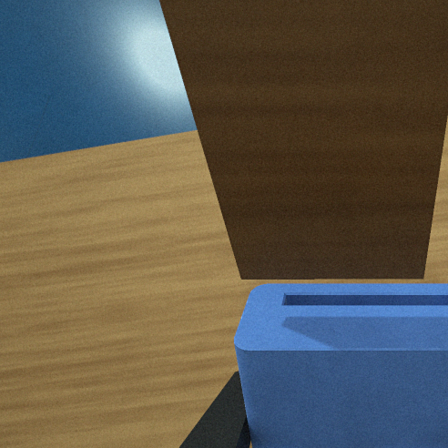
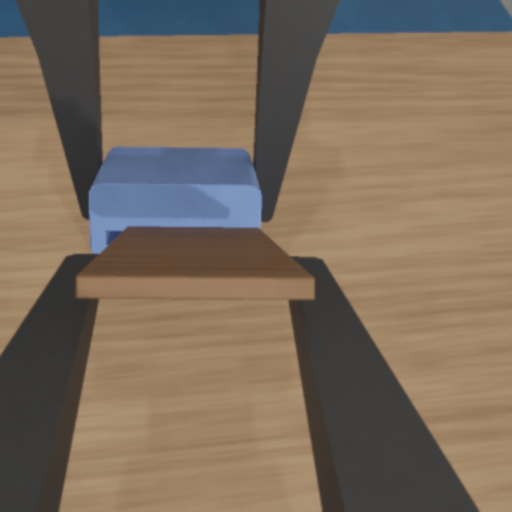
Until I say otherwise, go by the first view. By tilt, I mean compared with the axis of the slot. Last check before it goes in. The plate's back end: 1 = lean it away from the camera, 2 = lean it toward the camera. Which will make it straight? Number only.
1

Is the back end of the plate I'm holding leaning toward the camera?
Yes.

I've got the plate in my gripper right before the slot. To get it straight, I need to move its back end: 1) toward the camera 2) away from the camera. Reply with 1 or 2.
2

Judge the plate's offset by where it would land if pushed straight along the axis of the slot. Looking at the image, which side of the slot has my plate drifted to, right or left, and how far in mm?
Left, 6.7 mm

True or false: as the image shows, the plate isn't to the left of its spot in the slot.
False

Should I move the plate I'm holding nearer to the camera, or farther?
I should move it farther.
